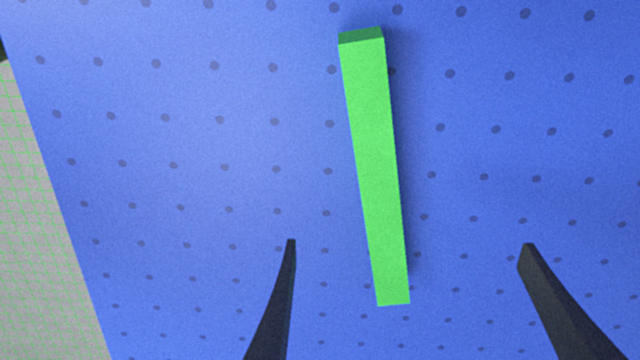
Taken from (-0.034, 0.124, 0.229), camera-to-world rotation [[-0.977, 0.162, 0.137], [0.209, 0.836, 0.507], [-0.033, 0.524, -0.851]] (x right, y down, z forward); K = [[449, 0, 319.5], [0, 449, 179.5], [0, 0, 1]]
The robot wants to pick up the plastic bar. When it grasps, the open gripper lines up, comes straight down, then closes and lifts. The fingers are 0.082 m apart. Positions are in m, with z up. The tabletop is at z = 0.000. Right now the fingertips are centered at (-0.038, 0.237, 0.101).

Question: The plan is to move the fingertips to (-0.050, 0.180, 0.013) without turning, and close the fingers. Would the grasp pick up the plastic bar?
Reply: Yes

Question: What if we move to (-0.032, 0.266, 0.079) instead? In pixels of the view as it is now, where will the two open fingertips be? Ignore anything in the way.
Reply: (302, 269) and (486, 272)

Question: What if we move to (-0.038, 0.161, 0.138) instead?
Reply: (198, 95) and (587, 98)

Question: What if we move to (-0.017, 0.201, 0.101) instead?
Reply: (210, 177) and (456, 180)

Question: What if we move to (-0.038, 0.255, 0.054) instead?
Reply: (312, 214) and (485, 217)

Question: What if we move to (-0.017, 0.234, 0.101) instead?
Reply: (240, 251) and (461, 255)

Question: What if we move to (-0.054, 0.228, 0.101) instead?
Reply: (332, 225) and (566, 229)

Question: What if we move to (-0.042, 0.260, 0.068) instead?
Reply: (322, 240) and (503, 243)
